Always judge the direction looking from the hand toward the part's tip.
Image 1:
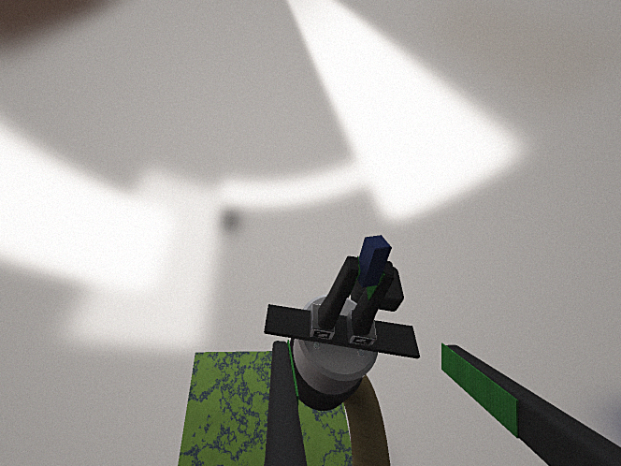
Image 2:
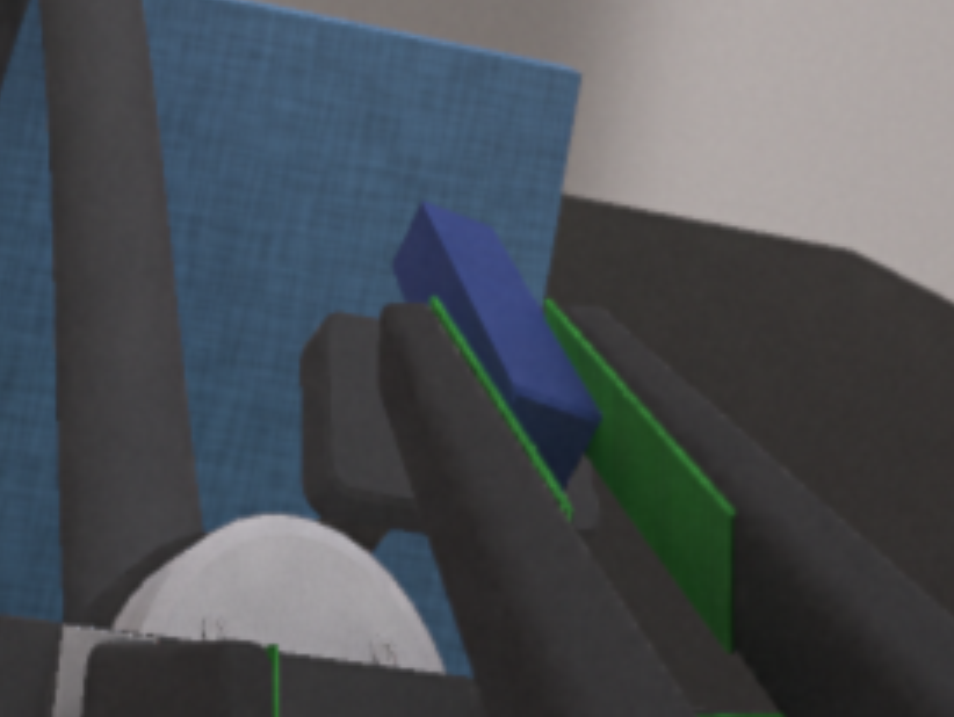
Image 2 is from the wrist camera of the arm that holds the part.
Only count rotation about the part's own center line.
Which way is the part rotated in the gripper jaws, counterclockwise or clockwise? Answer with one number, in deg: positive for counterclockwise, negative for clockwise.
-19.6
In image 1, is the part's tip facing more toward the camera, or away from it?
toward
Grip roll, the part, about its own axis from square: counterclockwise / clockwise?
clockwise
